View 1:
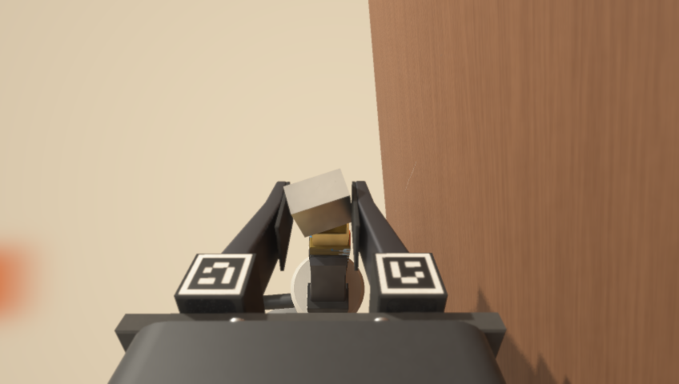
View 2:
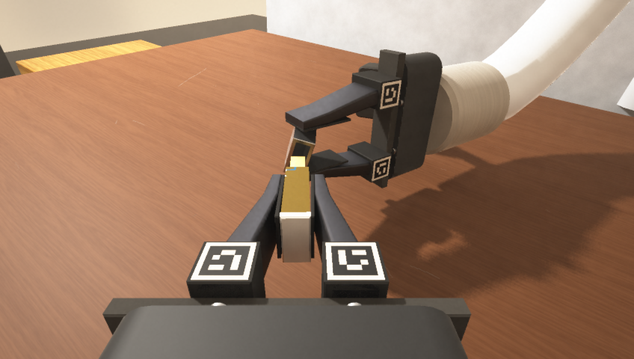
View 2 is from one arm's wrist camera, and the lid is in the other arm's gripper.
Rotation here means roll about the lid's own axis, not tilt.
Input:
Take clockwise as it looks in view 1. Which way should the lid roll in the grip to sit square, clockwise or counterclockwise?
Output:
Clockwise

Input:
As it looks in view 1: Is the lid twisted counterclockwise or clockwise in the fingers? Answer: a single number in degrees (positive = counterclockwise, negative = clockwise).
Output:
+17

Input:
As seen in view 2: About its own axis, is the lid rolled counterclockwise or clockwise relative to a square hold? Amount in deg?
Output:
Clockwise, 17°
